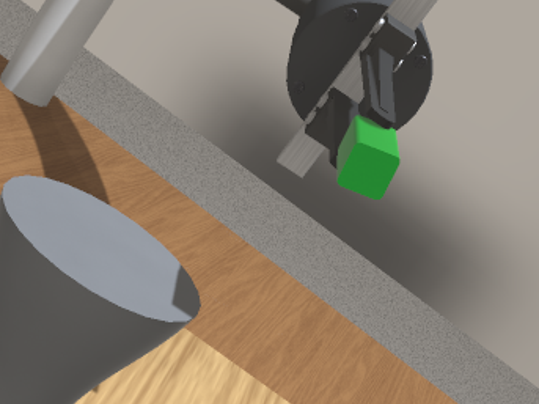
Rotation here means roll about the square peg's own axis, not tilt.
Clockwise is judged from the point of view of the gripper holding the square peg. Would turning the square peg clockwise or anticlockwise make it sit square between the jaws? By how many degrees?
anticlockwise, 11.8°
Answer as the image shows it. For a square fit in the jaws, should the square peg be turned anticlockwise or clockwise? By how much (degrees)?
clockwise, 11.8°
